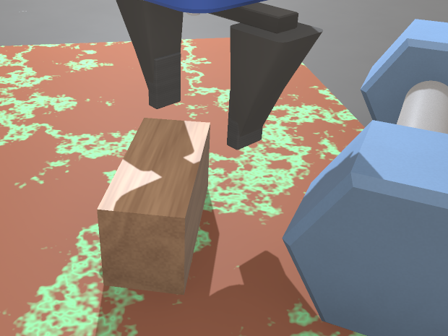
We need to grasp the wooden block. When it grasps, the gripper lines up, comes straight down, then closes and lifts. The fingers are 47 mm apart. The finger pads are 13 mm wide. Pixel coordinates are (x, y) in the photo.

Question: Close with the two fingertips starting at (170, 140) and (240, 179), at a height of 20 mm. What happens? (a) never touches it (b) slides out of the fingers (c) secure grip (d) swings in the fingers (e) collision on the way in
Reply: b
